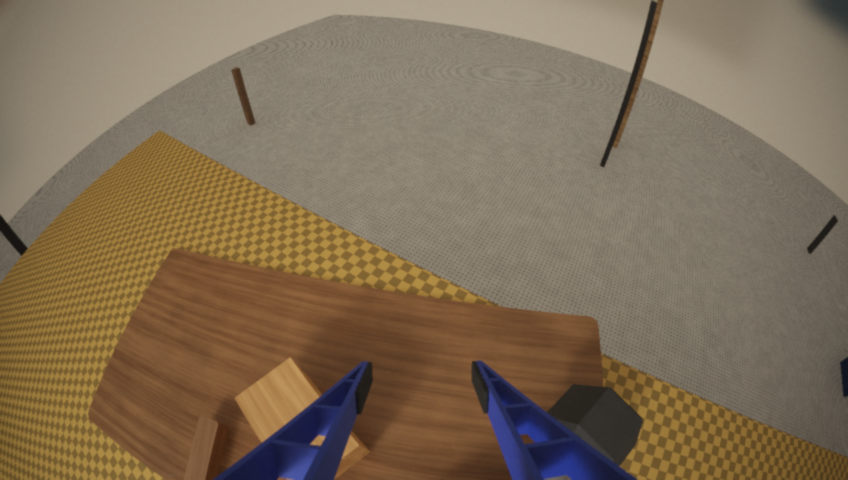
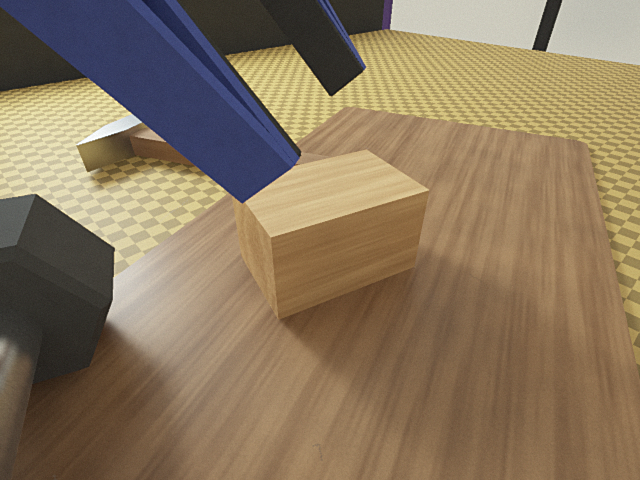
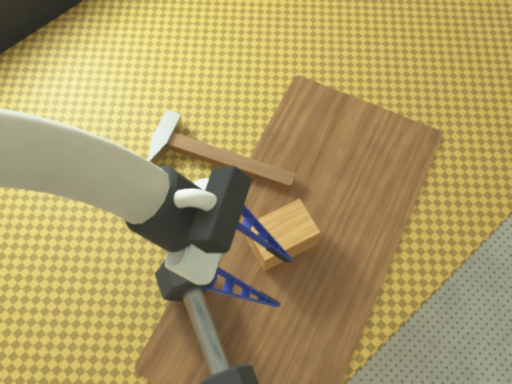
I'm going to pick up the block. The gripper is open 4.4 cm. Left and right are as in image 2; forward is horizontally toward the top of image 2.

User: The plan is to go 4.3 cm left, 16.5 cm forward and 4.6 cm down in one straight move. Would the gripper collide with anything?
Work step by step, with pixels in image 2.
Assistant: Path of the gripper's tip: [320, 117] to [248, 101]
Height above the table: 10.1 cm to 5.5 cm
Nothing is in the way.
Answer: No.
